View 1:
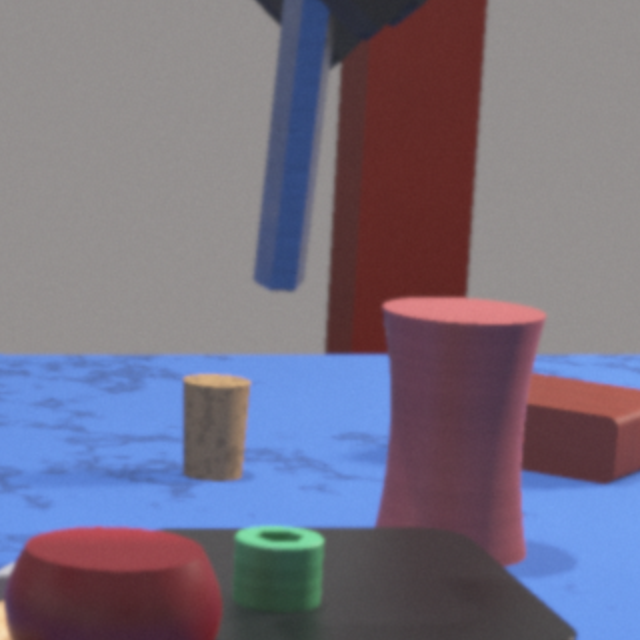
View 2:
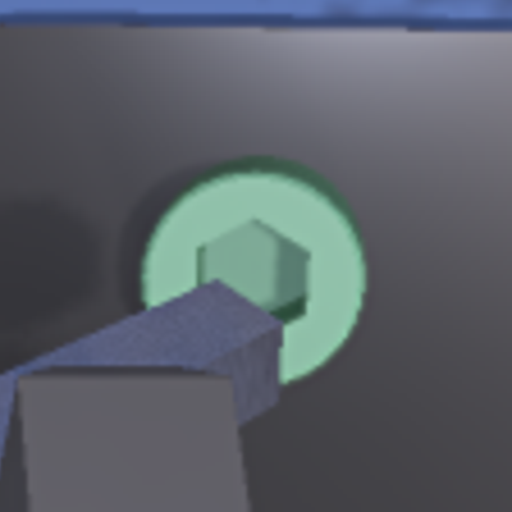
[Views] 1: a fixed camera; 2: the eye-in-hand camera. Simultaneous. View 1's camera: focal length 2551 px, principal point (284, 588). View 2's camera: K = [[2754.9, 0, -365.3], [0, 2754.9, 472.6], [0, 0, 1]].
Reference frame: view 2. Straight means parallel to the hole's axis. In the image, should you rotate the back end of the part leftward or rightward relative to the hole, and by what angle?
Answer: Rightward, 15°
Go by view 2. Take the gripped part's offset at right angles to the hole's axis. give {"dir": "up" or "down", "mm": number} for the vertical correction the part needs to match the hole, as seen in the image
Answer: {"dir": "down", "mm": 3}
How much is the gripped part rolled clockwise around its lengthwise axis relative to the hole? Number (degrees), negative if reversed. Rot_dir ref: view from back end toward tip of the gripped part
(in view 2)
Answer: 0
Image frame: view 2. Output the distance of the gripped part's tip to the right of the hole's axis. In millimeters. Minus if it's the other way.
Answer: 0
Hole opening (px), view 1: (279, 536)
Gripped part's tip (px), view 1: (278, 283)
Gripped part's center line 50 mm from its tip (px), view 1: (307, 26)
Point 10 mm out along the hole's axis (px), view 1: (282, 486)
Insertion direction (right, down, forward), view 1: [-0.05, 0.96, 0.26]
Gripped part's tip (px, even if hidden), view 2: (216, 354)
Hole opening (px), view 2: (251, 281)
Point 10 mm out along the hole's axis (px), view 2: (246, 300)
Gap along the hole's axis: 49 mm
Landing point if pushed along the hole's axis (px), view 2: (249, 245)
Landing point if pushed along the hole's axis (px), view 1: (265, 536)
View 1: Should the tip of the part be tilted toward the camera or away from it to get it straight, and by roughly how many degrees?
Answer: Toward the camera, 14°
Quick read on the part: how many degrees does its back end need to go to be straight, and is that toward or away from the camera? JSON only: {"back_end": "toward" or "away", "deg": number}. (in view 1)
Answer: {"back_end": "away", "deg": 14}
